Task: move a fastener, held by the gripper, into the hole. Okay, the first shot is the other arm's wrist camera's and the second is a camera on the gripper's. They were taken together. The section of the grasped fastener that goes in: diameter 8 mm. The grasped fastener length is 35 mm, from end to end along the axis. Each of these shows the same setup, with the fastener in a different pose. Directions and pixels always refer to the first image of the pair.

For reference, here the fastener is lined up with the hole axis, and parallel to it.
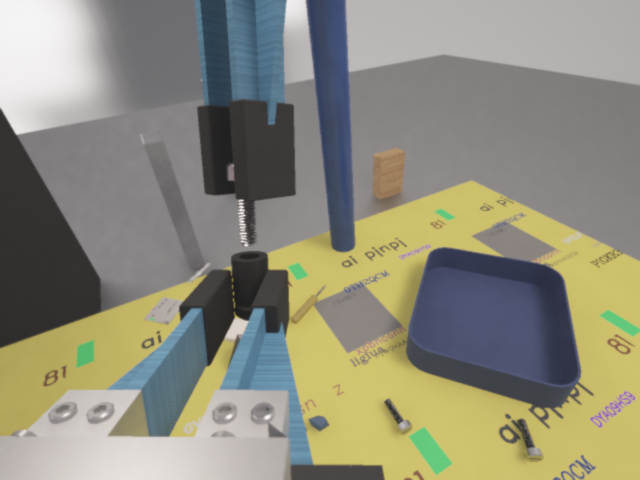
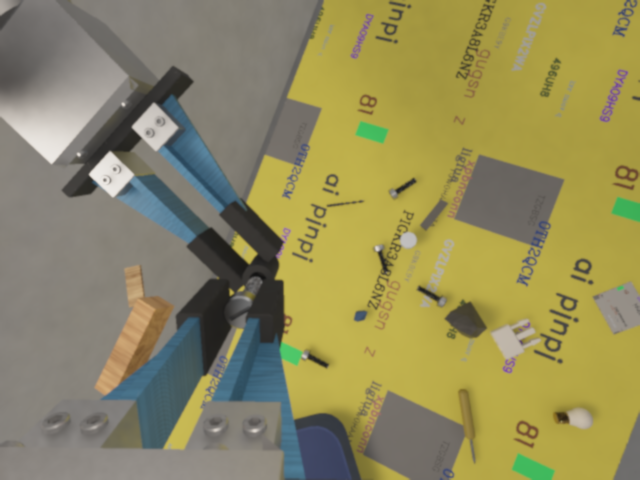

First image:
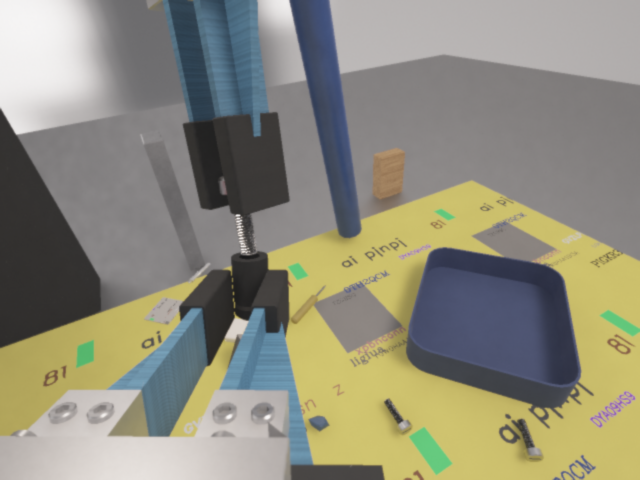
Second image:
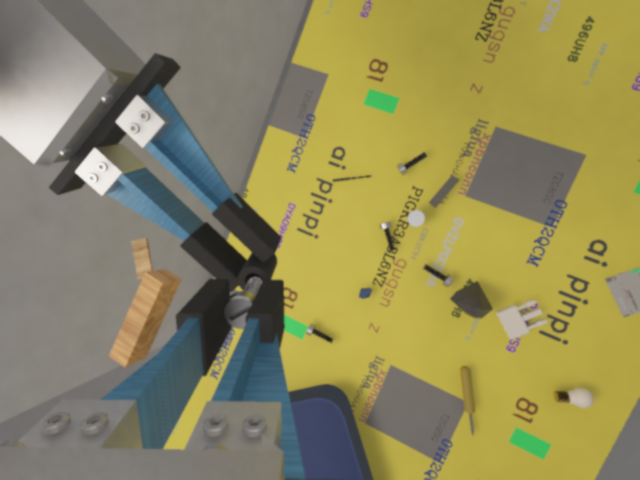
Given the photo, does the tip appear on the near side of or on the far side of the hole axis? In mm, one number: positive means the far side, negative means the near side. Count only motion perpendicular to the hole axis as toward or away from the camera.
2
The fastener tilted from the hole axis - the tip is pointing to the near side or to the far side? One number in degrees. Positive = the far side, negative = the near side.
2
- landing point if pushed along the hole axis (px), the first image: (249, 255)
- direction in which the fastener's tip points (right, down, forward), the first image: [0.11, 0.94, 0.31]

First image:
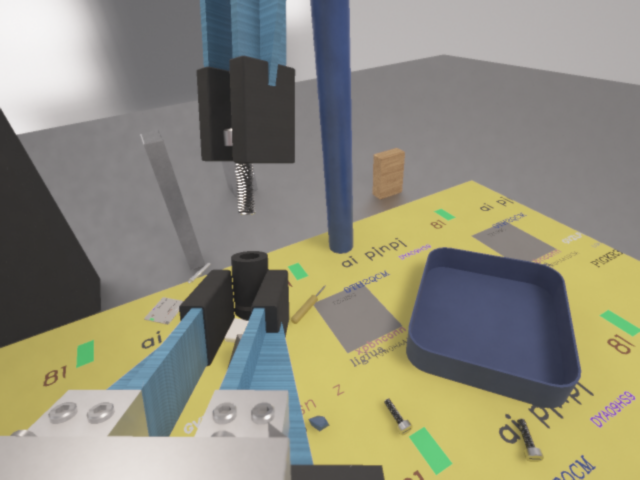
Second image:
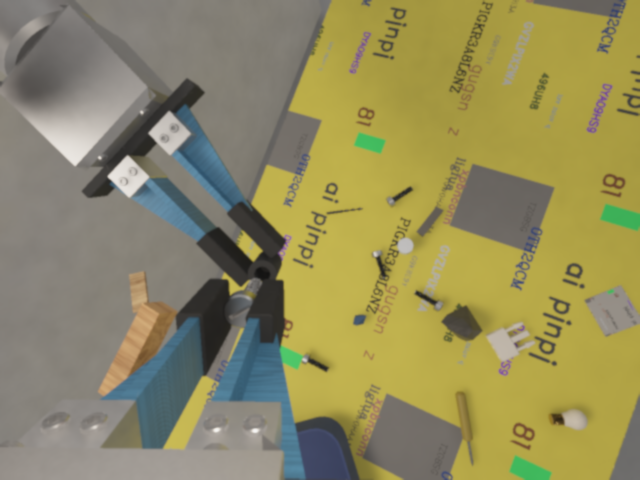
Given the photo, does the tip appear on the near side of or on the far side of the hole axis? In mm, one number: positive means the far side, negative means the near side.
0
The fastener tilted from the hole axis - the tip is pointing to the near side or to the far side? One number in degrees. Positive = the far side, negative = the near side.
0
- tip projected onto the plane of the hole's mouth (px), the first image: (249, 256)
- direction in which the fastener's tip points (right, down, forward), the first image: [0.01, 0.97, 0.26]

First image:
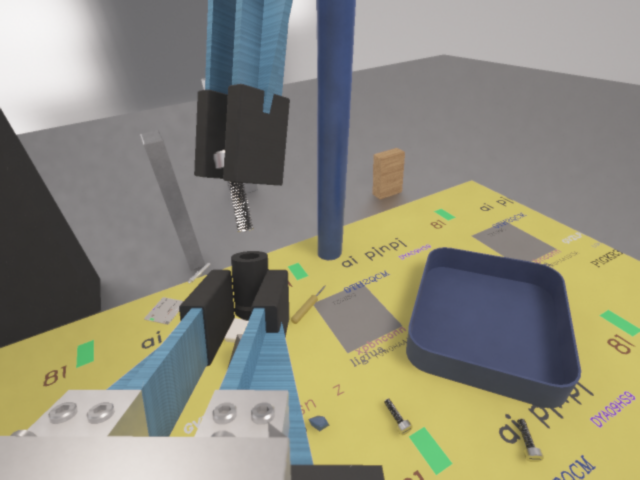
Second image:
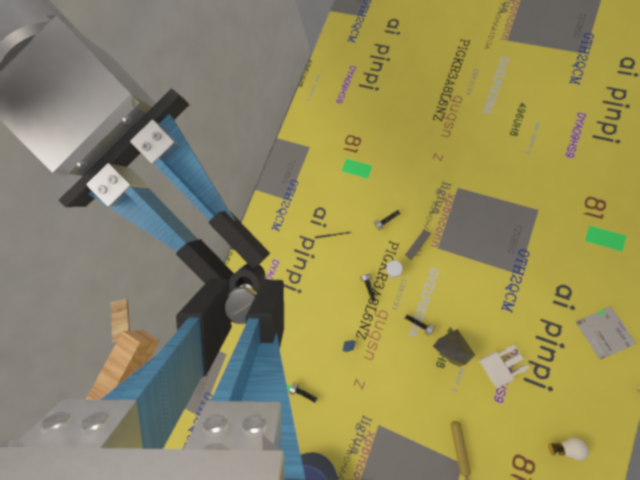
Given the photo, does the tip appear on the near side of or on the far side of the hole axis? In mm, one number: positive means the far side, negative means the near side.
3
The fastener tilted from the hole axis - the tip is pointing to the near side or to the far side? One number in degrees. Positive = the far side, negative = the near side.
-5
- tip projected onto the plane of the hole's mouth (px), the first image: (247, 254)
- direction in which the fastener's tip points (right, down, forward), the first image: [0.15, 0.97, 0.20]

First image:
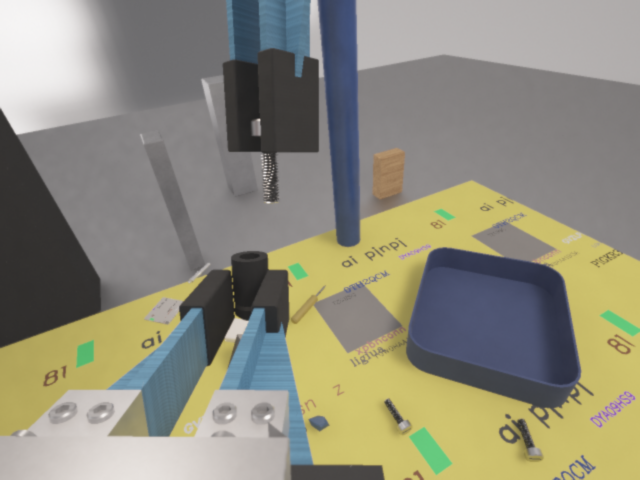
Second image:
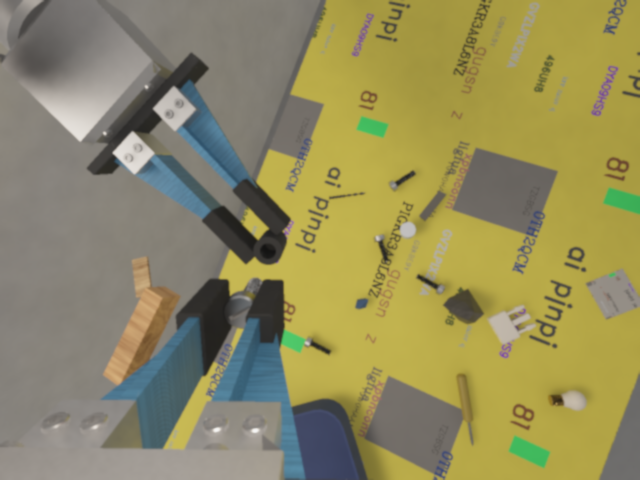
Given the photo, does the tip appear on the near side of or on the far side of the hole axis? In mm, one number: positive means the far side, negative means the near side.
4
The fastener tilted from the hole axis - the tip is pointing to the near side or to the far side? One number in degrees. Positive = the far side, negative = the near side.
0
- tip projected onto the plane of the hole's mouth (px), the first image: (273, 252)
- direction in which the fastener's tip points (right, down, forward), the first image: [0.01, 0.97, 0.26]

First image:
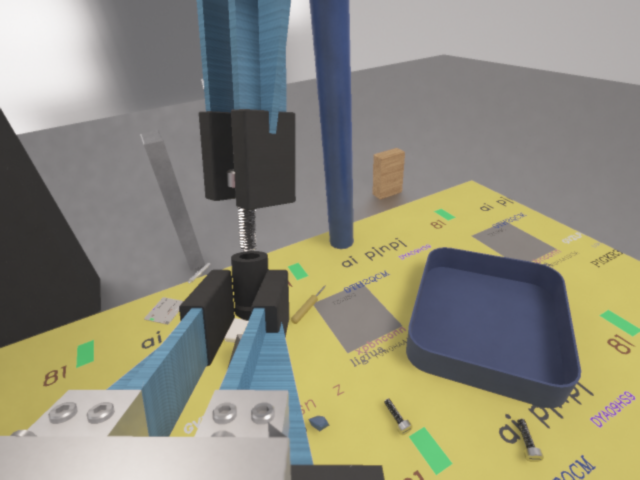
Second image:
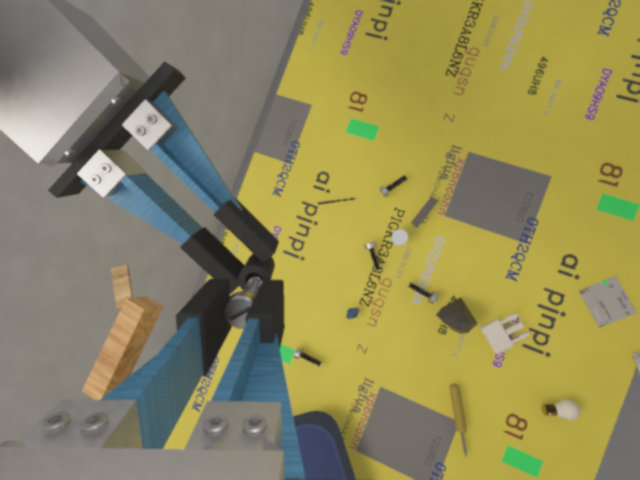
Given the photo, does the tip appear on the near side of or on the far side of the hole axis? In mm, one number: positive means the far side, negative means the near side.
1
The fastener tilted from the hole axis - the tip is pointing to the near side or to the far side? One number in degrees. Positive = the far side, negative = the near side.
2
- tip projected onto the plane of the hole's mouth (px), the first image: (248, 255)
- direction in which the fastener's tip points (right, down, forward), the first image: [-0.01, 0.96, 0.29]
